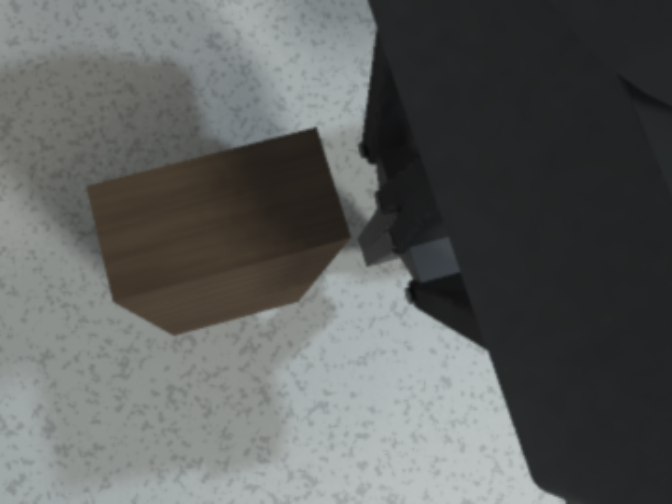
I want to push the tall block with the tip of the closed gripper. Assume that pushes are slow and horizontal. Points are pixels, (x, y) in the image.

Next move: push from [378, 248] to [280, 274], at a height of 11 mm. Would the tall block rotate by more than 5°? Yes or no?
No
